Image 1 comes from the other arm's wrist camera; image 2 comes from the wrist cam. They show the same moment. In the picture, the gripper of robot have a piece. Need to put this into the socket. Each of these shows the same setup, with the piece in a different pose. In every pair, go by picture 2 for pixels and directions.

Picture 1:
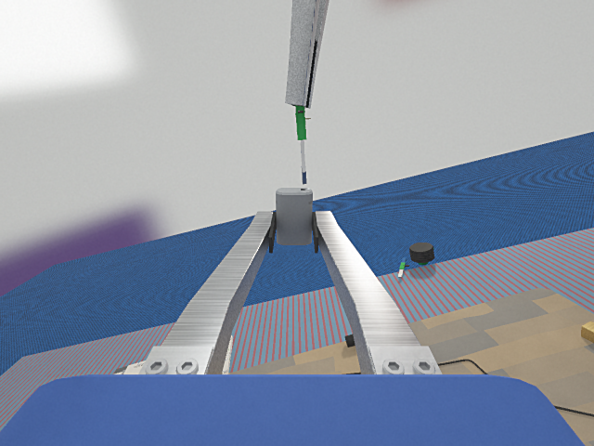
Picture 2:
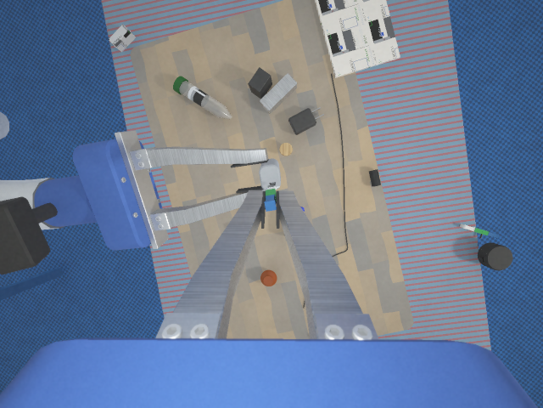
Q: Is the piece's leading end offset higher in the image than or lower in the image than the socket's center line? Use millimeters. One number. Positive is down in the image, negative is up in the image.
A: +1.0
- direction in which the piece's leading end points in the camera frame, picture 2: [0.01, -0.24, 0.97]

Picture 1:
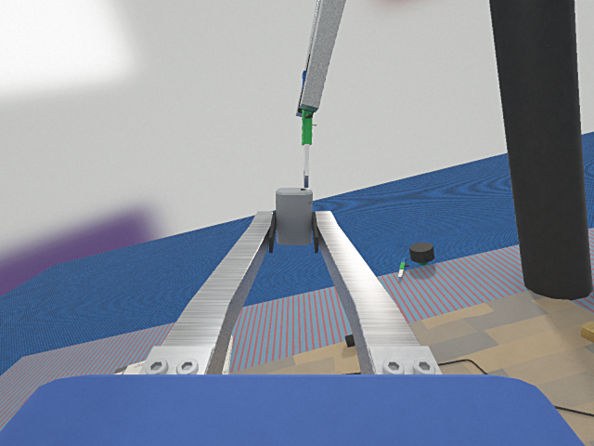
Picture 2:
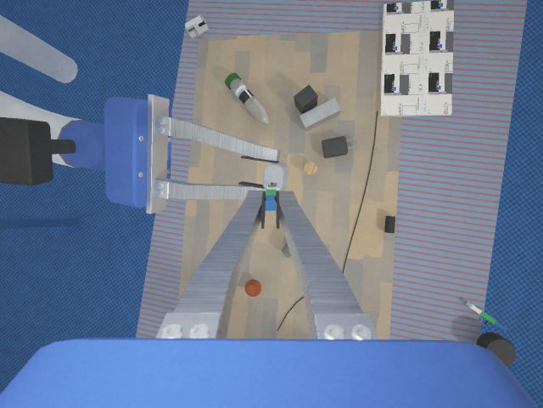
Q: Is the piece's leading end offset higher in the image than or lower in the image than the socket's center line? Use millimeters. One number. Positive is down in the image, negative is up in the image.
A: +1.4
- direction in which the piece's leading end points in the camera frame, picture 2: [0.01, -0.24, 0.97]

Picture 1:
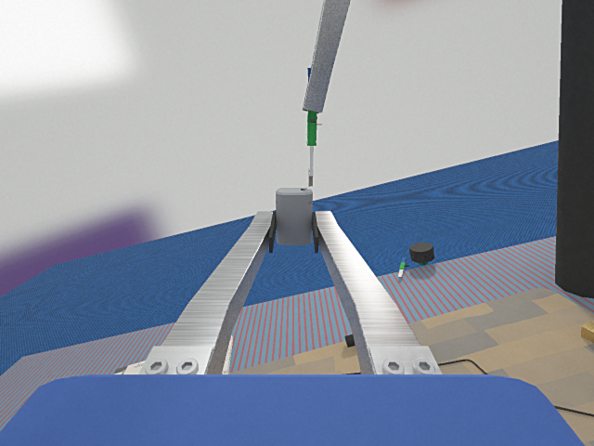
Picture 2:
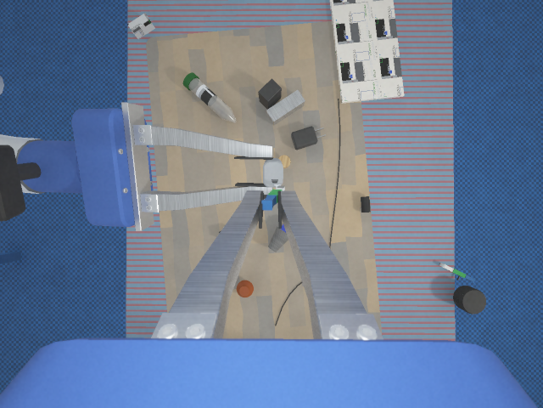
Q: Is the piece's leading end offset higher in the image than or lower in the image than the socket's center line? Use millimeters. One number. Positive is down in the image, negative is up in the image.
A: +4.7
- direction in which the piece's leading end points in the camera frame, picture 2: [0.17, -0.23, 0.96]
